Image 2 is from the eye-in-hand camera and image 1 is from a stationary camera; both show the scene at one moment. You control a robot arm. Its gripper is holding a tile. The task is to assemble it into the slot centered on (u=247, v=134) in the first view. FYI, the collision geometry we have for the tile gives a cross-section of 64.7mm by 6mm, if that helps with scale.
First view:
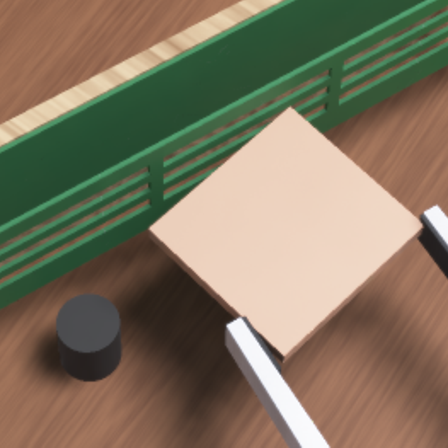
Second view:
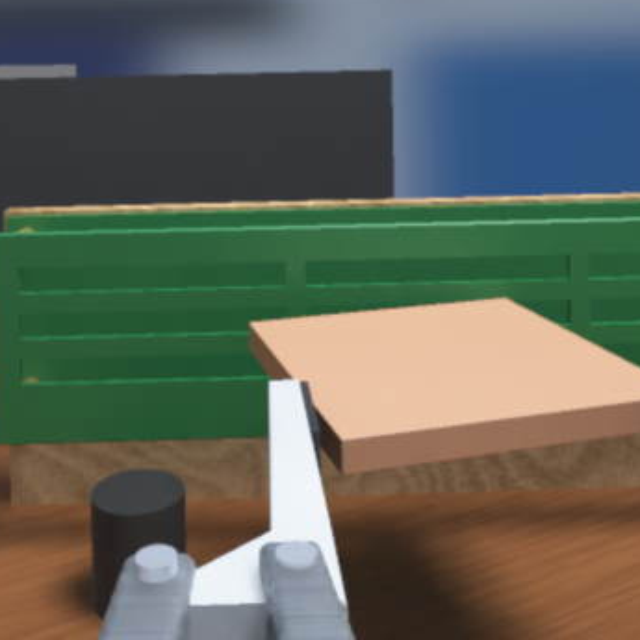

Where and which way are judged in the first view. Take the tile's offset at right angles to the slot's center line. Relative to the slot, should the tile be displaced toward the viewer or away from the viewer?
Away from the viewer

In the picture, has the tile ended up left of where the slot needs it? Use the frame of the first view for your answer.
Yes

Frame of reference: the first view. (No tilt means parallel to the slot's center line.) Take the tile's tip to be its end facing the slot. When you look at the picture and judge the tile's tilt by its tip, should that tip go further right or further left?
The tip should go further right.

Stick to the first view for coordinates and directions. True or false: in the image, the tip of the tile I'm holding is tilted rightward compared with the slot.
False

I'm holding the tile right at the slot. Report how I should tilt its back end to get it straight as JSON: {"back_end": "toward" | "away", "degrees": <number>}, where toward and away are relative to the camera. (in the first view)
{"back_end": "toward", "degrees": 5}

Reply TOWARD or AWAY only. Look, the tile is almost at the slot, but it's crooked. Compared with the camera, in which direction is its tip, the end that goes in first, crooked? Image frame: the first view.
TOWARD

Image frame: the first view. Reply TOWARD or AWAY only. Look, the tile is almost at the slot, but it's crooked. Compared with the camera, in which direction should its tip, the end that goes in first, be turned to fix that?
AWAY
